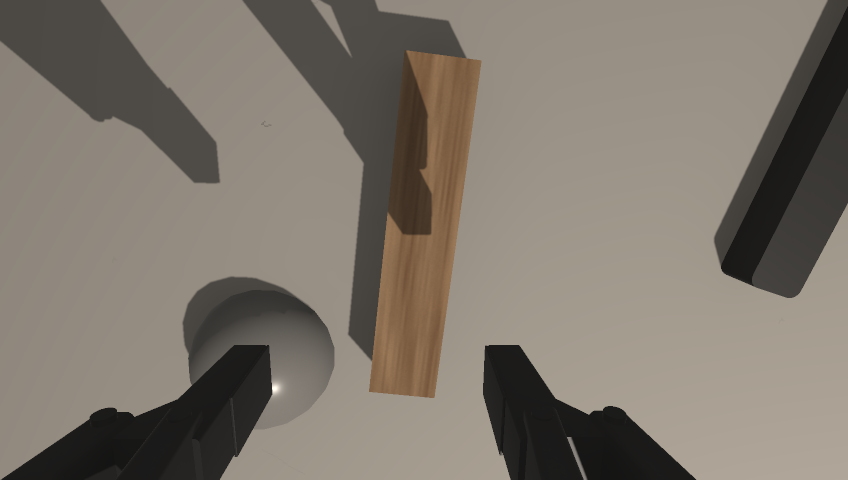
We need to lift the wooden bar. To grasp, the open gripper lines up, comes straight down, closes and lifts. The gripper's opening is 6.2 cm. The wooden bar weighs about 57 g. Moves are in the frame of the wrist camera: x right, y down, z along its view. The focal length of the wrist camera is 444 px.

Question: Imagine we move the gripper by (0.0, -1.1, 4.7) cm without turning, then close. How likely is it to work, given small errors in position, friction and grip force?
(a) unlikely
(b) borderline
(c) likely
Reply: a

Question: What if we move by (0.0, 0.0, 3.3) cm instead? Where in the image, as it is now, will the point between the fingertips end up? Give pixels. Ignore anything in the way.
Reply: (387, 343)

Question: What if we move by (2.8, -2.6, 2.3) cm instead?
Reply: (466, 274)

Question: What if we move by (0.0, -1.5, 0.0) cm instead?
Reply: (376, 319)

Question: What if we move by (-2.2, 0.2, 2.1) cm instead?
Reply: (319, 358)

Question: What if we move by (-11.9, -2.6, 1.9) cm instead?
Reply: (26, 275)

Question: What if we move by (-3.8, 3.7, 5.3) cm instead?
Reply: (297, 423)

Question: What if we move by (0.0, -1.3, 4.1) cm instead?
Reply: (389, 305)
